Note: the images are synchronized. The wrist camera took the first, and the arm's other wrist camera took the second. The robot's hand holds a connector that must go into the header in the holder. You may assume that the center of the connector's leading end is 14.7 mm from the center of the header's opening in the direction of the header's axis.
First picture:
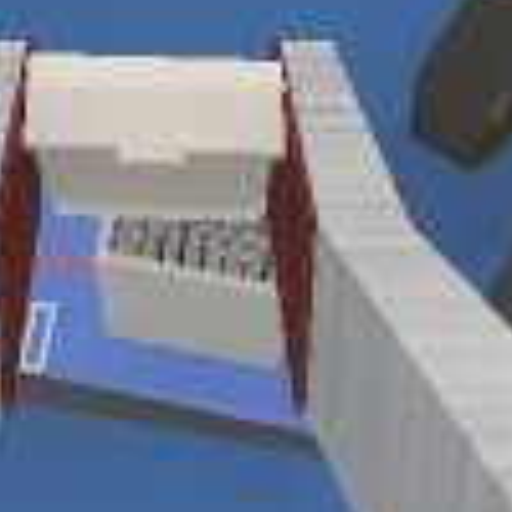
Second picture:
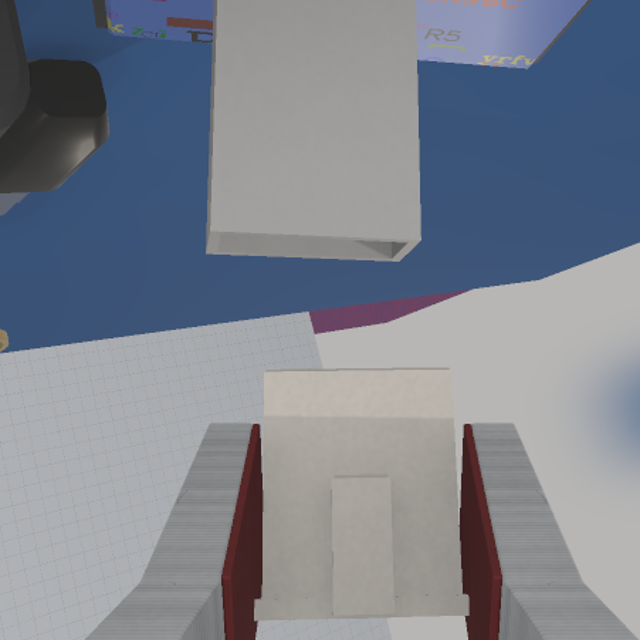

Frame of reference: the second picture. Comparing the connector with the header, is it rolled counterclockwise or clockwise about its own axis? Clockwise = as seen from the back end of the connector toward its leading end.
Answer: counterclockwise
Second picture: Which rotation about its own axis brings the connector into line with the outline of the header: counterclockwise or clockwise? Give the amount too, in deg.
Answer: 9° clockwise
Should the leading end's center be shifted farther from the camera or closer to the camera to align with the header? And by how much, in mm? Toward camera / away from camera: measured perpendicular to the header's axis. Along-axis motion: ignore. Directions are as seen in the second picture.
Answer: 1 mm closer
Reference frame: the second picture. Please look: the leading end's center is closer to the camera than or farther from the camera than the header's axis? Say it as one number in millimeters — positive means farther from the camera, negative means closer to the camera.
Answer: 1
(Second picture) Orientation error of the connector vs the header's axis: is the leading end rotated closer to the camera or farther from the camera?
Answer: farther
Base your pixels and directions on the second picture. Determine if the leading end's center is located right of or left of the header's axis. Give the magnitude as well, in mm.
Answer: 5 mm right
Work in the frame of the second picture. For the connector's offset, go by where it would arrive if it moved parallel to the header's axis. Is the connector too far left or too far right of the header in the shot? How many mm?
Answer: Right, 5 mm
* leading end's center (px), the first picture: (158, 182)
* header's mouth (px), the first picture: (205, 233)
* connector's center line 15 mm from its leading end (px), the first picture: (156, 139)
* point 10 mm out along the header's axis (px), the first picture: (208, 204)
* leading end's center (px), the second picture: (356, 374)
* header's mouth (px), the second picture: (310, 247)
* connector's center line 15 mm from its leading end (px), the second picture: (359, 511)
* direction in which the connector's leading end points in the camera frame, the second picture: [-0.02, -0.95, 0.31]
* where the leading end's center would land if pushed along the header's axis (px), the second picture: (356, 248)
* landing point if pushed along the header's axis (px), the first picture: (159, 227)
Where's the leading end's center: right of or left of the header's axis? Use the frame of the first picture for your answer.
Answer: left
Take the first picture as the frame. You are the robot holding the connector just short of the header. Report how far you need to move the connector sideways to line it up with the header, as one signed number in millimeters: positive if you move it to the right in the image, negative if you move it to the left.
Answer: +5 mm
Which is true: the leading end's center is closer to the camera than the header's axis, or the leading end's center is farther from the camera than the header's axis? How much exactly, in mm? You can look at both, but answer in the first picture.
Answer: 0 mm
